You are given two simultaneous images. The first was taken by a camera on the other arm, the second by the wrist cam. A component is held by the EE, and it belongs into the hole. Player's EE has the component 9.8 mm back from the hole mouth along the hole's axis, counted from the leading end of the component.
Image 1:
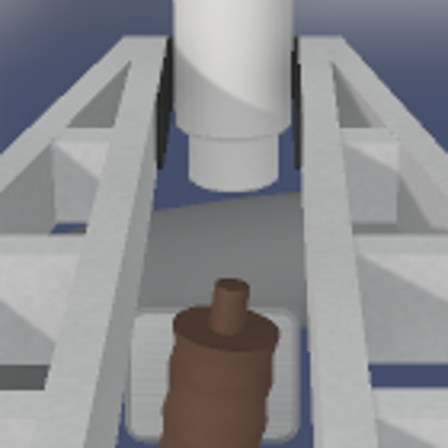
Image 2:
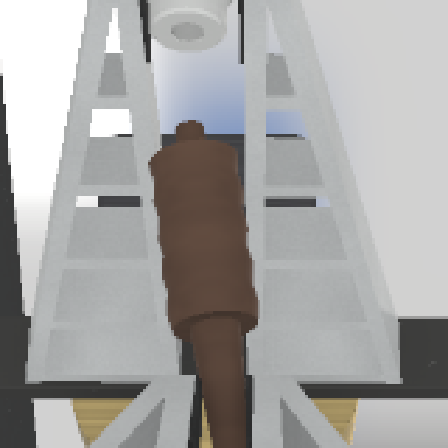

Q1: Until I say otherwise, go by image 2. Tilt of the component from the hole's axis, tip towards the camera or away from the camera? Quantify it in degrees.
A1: away, 1°

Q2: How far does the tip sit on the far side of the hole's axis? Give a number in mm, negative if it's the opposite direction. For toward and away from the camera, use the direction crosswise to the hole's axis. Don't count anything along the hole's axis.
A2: 8.0

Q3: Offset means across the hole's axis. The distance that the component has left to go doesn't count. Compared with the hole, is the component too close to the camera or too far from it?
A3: Too far
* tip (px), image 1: (232, 284)
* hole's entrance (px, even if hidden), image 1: (233, 178)
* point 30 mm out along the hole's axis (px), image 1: (235, 415)
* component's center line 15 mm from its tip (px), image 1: (216, 405)
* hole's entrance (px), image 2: (187, 32)
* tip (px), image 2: (189, 127)
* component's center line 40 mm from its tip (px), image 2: (225, 403)
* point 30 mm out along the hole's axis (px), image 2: (183, 238)
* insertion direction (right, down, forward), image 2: [0.00, -0.95, 0.30]
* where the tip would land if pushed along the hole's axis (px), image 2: (190, 64)
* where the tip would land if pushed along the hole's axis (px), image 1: (232, 201)
